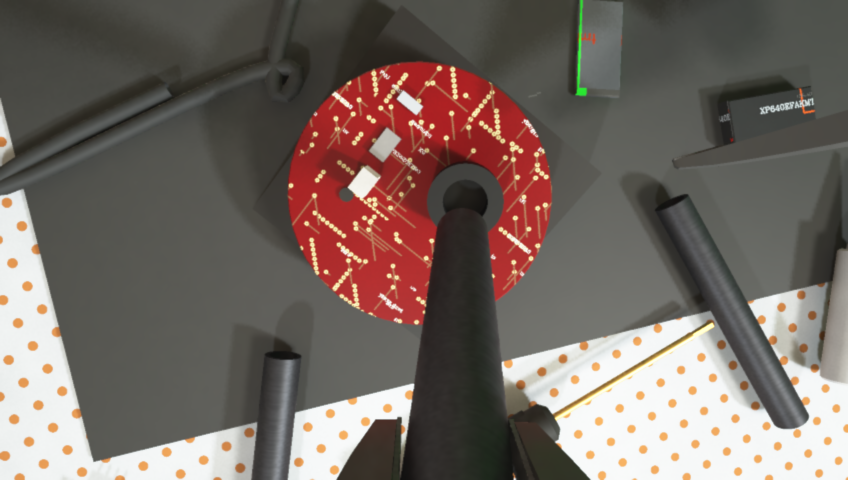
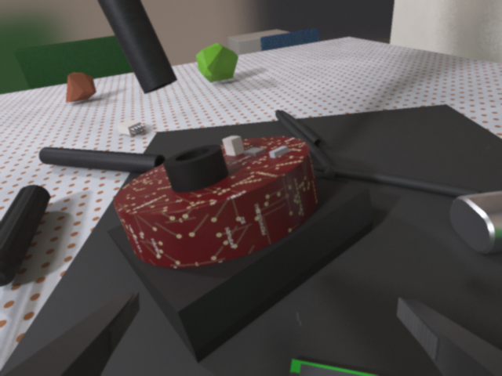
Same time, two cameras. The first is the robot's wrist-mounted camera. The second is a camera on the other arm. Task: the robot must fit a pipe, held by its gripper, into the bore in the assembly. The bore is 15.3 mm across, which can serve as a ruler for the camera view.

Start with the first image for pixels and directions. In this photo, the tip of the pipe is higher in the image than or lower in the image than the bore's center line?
lower
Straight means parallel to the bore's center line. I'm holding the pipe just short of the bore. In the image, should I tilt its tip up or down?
Down
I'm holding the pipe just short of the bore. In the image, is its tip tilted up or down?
Up
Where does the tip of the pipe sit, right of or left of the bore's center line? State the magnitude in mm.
1 mm left
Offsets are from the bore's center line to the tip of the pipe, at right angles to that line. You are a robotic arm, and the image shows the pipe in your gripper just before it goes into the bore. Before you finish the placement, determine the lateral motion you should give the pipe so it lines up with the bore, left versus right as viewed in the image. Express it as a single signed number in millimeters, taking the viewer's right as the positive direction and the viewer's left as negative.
+1 mm
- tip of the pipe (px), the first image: (462, 232)
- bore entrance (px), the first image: (465, 202)
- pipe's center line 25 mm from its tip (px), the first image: (461, 268)
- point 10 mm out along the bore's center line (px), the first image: (465, 206)
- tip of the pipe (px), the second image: (161, 86)
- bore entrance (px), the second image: (192, 154)
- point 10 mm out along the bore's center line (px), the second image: (184, 132)
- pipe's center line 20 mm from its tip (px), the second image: (137, 37)
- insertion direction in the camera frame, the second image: [0.24, 0.91, 0.35]
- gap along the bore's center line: 30 mm
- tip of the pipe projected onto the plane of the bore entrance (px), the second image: (184, 155)
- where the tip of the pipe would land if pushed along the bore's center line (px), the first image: (462, 215)
